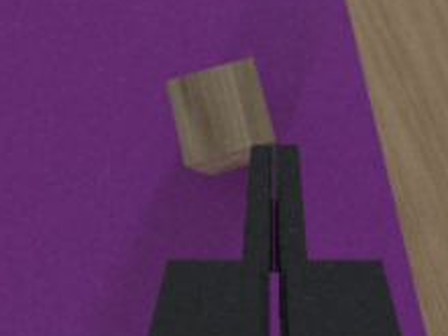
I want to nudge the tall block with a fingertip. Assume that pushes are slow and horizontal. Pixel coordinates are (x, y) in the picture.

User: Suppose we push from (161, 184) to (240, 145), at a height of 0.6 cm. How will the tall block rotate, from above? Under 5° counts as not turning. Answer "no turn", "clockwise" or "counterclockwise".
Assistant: counterclockwise
